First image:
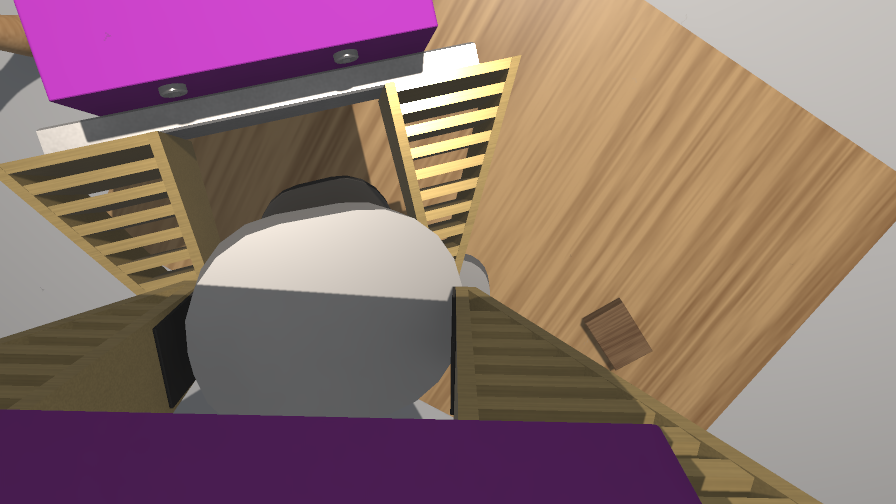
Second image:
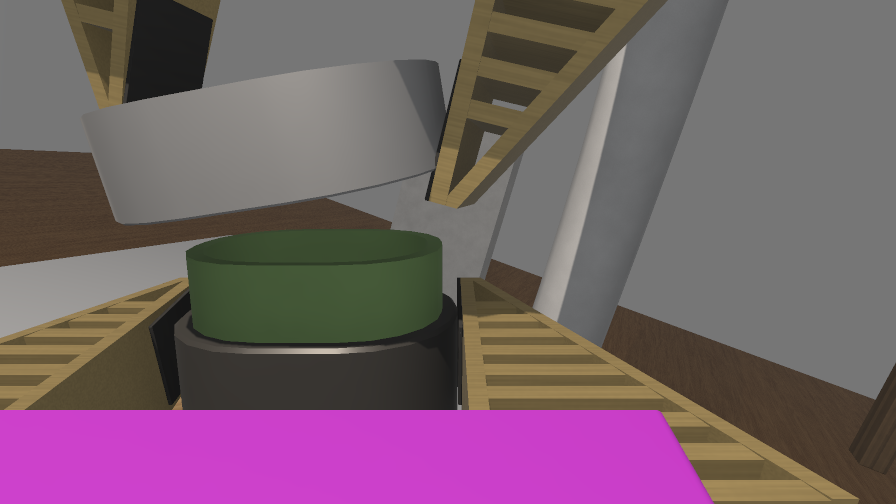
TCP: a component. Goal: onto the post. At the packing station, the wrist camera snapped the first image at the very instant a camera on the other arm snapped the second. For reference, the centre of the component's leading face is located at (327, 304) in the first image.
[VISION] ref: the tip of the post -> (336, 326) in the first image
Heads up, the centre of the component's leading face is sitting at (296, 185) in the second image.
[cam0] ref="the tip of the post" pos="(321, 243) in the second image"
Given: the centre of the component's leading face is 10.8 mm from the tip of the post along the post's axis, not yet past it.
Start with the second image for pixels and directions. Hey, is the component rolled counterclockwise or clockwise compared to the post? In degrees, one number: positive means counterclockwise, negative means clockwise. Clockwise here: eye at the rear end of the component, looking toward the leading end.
-5

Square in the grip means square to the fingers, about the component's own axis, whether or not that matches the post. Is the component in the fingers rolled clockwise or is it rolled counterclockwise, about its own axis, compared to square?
Counterclockwise

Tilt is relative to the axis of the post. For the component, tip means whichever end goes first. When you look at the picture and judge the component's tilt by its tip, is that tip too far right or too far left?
The tip is too far right.

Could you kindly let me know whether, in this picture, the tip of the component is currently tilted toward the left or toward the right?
The tip is tilted toward the right.

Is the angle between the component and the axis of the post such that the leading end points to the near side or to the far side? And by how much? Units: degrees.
Far side, 2°

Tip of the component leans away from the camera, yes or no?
Yes

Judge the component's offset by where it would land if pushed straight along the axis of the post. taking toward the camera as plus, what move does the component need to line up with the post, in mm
-10 mm

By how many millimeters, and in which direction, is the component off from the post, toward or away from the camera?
10 mm toward the camera

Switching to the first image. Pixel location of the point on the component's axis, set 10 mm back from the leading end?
(335, 320)

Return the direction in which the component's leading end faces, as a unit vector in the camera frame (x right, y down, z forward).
[-0.37, -0.18, 0.91]

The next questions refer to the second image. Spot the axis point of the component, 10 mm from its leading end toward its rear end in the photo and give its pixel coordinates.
(279, 117)

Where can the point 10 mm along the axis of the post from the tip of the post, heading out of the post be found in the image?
(318, 185)

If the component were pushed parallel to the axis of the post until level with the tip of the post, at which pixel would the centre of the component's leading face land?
(300, 255)

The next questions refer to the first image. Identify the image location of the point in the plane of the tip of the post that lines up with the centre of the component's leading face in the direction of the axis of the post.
(326, 285)

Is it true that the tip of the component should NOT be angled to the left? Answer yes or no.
yes

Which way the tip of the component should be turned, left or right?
It should be turned to the right.
